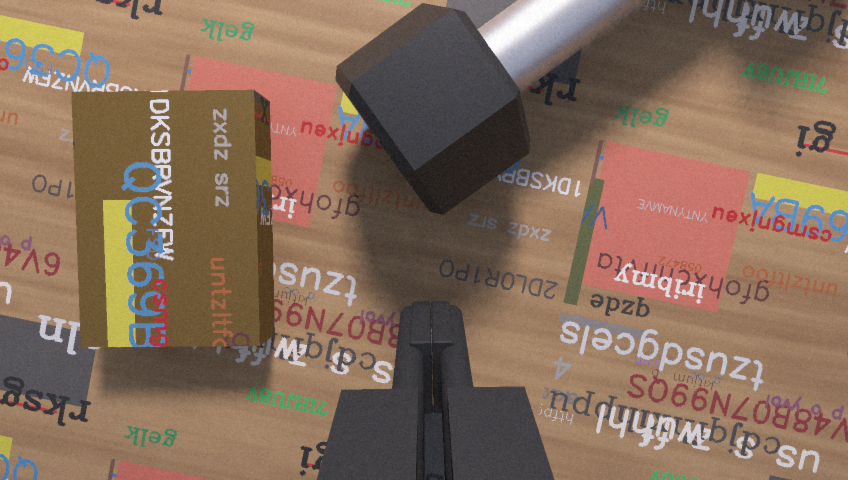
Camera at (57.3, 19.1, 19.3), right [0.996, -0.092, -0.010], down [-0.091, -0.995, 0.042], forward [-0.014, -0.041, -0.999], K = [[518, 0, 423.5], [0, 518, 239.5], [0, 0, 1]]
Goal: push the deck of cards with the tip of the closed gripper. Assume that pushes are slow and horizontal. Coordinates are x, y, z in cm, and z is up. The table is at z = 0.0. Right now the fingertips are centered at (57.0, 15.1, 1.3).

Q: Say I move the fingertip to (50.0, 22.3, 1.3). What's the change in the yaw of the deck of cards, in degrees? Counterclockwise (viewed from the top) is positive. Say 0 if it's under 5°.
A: 28

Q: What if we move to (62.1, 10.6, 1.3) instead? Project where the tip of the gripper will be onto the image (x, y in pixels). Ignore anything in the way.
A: (586, 446)

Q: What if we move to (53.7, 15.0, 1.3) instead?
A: (339, 343)
